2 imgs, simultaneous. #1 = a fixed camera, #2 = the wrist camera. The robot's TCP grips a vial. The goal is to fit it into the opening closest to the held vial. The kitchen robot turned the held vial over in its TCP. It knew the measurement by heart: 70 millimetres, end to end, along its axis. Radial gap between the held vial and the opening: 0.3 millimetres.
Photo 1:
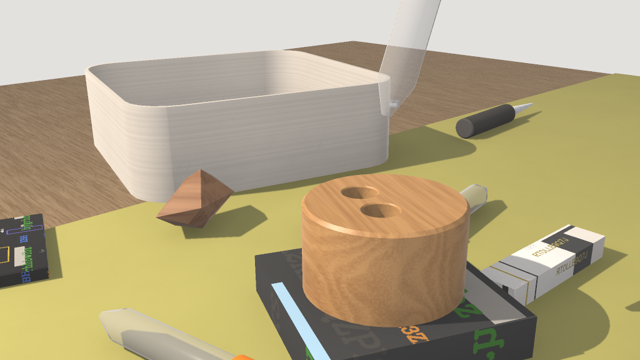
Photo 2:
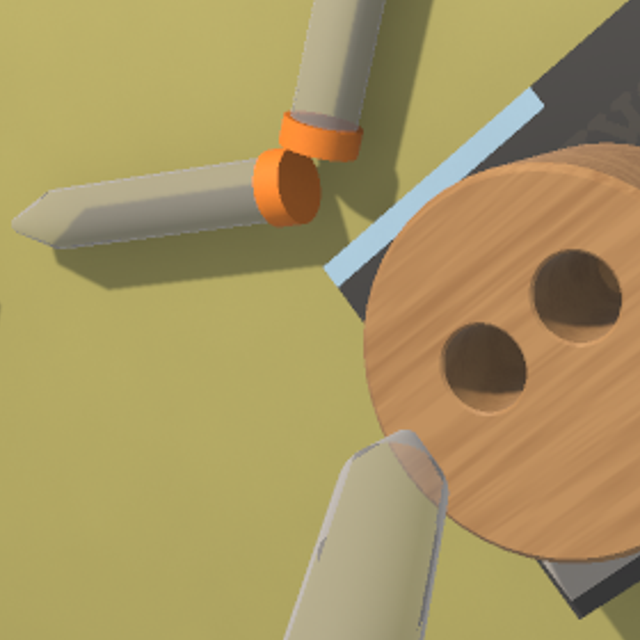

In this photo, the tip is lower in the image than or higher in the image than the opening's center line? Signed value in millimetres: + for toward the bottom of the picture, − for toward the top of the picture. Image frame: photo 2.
0.1

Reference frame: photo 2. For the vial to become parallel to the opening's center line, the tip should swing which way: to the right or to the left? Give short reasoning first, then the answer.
Tip at (405, 440)
30 mm back along its center line: (366, 596)
If it were straight, that would be at (269, 536)
The difference has a component of 85.3 px to the right
At about 9.14 px/mm, that's 85.3 / 9.14 = 9.3 mm
Its back end leans asin(9.3 / 30) = 18° that way, so its tip points to the left
Answer: right

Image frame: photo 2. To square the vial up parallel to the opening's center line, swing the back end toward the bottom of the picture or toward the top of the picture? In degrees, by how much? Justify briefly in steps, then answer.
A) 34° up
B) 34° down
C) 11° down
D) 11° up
Tip at (405, 440)
30 mm back along its center line: (366, 596)
If it were straight, that would be at (269, 536)
The difference has a component of 54.8 px toward the bottom of the picture
At about 9.73 px/mm, that's 54.8 / 9.73 = 5.6 mm
Its back end leans asin(5.6 / 30) = 11° that way, so its tip points toward the top of the picture
Answer: D
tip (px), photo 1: (386, 115)
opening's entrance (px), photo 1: (380, 209)
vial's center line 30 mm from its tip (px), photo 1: (413, 25)
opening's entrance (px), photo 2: (483, 369)
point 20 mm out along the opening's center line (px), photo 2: (424, 408)
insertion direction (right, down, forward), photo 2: [0.35, -0.14, 0.93]
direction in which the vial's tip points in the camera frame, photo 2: [0.03, -0.33, 0.94]
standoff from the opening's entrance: 31.8 mm
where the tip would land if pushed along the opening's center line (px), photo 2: (503, 372)
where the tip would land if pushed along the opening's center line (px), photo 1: (383, 206)
